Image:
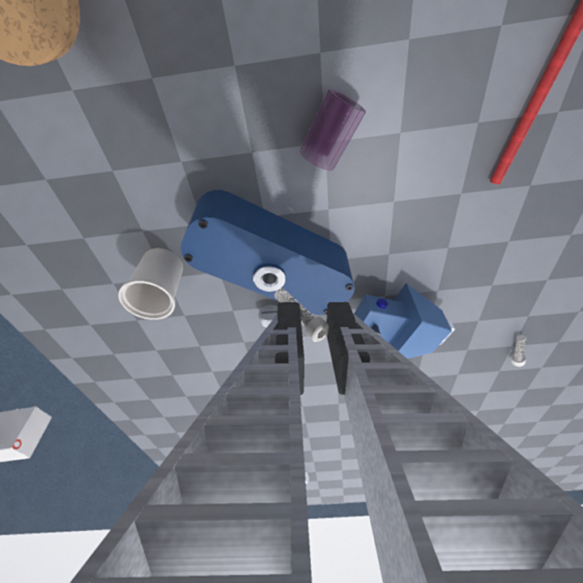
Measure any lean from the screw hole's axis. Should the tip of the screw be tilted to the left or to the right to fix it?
The tip should be tilted to the right.
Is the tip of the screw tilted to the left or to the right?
The tip is tilted to the left.
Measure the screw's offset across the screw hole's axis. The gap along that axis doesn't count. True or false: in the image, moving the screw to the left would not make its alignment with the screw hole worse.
True
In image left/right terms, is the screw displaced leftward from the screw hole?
No
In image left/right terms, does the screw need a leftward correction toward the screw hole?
Yes
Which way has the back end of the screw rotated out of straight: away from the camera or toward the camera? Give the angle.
Toward the camera, 4°
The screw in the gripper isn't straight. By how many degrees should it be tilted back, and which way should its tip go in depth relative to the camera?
4°, tip toward the camera
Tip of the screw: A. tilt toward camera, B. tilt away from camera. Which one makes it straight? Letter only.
A
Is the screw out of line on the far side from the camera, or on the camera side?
On the camera side, 2.8 mm.
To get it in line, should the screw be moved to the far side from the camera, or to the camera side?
To the far side from the camera, 2.8 mm.
